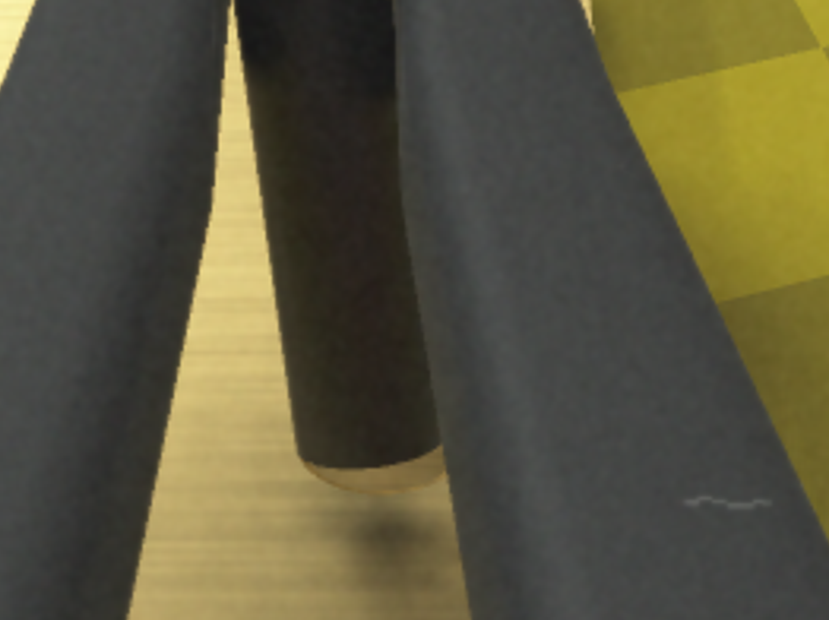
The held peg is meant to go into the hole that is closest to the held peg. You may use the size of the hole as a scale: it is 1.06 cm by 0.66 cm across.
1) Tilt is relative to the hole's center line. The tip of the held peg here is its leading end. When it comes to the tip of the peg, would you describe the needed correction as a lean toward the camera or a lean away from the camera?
Away
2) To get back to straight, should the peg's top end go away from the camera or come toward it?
Toward
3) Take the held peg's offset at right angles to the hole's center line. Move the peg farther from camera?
Yes
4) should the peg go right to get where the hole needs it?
yes
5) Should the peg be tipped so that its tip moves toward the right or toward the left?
Its tip should move toward the left.
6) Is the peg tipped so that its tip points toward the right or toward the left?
Its tip points toward the right.
